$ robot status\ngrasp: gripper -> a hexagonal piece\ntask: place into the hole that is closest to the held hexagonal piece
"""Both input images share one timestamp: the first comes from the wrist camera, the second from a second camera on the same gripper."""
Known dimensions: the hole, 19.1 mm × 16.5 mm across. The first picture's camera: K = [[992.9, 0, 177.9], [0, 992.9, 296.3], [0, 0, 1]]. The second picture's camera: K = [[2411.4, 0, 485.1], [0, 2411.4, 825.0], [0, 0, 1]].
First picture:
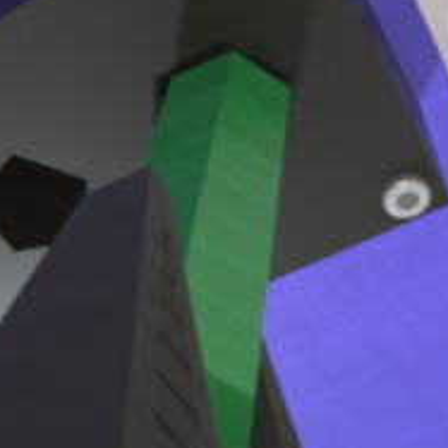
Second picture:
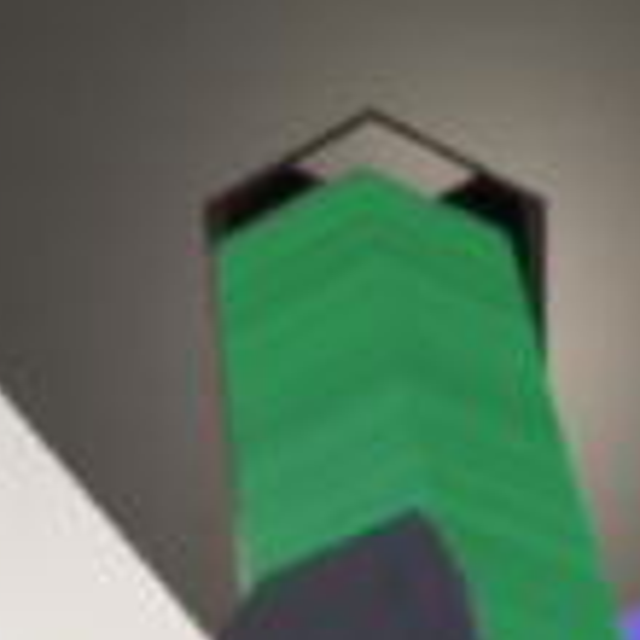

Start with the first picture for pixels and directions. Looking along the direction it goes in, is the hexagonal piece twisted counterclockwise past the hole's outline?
No.
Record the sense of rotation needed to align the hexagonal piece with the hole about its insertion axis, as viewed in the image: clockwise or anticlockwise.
anticlockwise
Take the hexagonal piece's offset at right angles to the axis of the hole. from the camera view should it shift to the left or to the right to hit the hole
to the left
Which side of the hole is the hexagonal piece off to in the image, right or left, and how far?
Right, 1 mm
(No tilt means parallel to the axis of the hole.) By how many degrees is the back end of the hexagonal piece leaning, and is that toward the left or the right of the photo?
7.8°, toward the left.
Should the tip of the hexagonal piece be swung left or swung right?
It should be swung left.
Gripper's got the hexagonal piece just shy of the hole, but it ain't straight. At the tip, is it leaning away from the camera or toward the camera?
Away
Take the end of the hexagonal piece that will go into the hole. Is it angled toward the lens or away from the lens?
Away from the lens
